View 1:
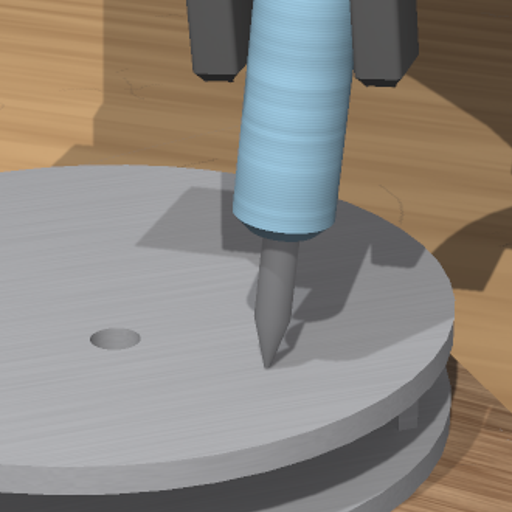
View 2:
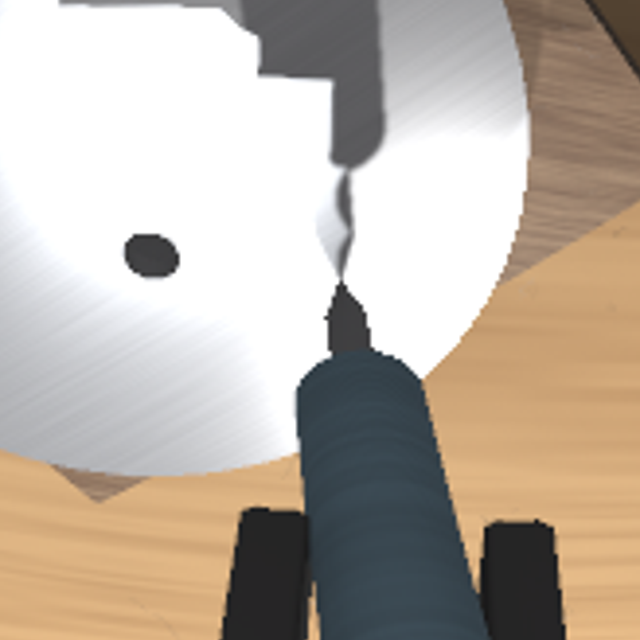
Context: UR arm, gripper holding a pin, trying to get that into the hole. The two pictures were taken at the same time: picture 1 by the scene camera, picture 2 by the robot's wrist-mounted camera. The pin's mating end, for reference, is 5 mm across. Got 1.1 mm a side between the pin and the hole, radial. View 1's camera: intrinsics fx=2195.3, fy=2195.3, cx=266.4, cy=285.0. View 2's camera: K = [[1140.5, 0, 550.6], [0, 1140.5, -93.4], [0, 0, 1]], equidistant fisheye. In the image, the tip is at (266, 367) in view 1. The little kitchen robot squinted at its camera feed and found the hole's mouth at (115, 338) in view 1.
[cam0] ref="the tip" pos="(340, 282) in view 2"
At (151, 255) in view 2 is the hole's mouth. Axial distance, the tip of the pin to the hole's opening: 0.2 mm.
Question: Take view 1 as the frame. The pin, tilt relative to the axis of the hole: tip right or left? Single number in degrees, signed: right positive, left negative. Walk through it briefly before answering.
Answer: Tip at (266, 367)
30 mm back along its center line: (289, 162)
If it were straight, that would be at (268, 162)
The difference has a component of 21.7 px right
At about 7.59 px/mm, that's 21.7 / 7.59 = 2.9 mm
Its tail end leans asin(2.9 / 30) = 6° that way, so its tip points left
=> -6

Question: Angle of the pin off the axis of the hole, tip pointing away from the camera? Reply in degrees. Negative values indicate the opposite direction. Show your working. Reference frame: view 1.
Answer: If it were straight, the pin would be seen about 64° from end-on
It's seen about 65° from end-on
Its tail end leans 65 - 64 = 1° away from the camera, so its tip points towards the camera
=> -1

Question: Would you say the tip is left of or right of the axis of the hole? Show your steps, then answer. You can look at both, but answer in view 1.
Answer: Tip at (266, 367), hole at (115, 338)
Gap along the axis ≈ 0.2 mm
Pushed straight in, it lands at (266, 368)
Its miss has a component of 151.2 px right
Scale that way ≈ 7.2 px/mm
Offset = 151.2 / 7.2 = 21.0 mm
=> right

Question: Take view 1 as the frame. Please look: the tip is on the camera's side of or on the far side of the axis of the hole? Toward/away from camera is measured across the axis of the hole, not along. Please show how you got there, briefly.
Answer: View 1: tip at (266, 367), hole at (115, 338)
View 2: tip at (340, 282), hole at (151, 255)
Let g be the gap along the axis, d the offset away from view 1's camera, and s the offset to the right in view 1
s ≈ 21.0 mm
In view 1 it looks -4.5 mm out along the axis: 0.9 g + 0.43 d - 0.02 s = -4.5
In view 2 it looks -2.9 mm out along the axis: 0.6 g - 0.66 d - 0.46 s = -2.9
Solving: g = 0.3 mm, d = -10.0 mm
=> camera's side
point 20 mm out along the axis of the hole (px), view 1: (111, 207)
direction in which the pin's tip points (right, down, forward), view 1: [-0.10, 0.91, 0.39]
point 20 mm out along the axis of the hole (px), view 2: (125, 362)
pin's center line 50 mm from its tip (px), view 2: (394, 594)
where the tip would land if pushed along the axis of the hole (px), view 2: (340, 281)

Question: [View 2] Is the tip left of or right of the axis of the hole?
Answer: right
